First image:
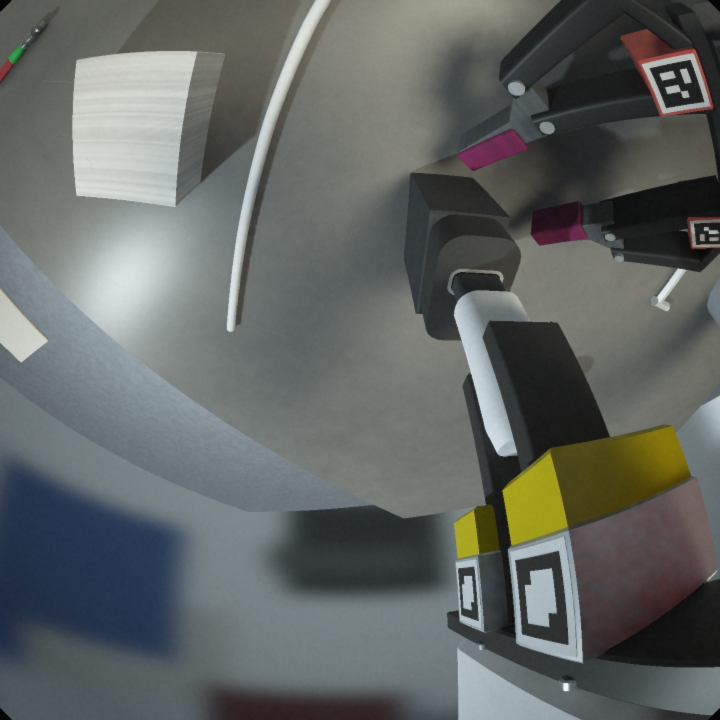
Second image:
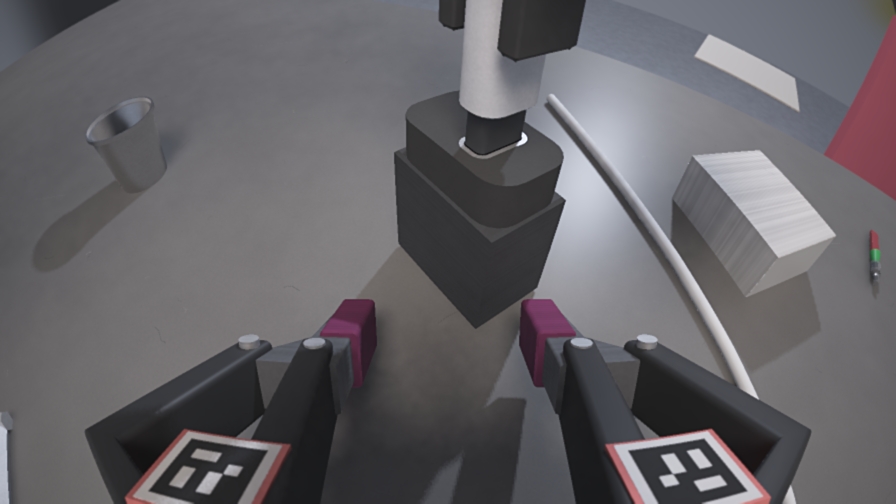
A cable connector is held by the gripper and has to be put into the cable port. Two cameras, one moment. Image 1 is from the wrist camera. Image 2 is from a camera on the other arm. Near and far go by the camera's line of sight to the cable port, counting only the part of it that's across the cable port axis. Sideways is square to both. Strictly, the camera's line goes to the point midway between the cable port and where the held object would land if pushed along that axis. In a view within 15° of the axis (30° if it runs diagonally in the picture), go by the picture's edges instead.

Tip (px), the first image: (476, 283)
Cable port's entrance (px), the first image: (475, 283)
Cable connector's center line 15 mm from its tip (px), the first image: (490, 316)
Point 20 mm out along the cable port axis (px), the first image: (495, 329)
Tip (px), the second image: (493, 139)
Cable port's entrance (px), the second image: (493, 140)
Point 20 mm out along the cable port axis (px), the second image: (503, 69)
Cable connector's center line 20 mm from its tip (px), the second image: (503, 68)
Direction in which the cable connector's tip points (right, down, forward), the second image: [-0.05, 0.65, 0.76]
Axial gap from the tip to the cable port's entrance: 0.1 mm
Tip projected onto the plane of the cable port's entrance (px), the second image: (493, 140)
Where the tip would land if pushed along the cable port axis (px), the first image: (475, 283)

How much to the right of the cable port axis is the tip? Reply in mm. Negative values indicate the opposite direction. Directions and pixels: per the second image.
0.0
